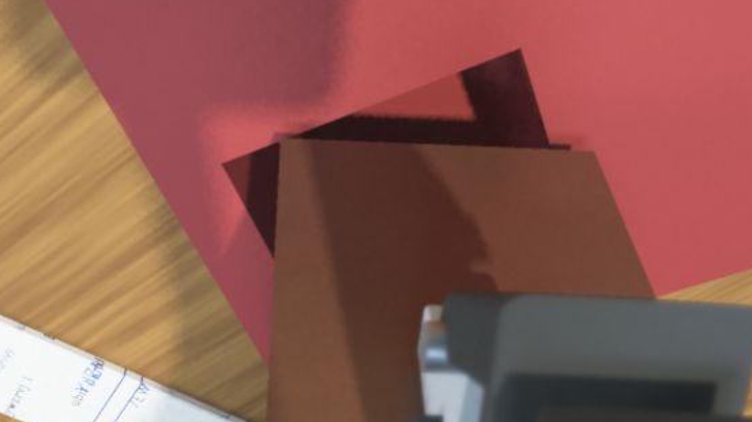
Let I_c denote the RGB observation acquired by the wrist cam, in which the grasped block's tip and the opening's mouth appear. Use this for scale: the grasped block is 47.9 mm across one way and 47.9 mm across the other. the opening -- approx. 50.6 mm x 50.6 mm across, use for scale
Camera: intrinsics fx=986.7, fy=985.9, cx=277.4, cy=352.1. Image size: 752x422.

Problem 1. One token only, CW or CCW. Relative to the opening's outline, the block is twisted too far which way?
CW
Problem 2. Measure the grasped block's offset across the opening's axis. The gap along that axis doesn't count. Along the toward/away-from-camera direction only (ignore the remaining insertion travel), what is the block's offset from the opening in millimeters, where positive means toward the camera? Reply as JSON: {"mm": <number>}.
{"mm": -2}
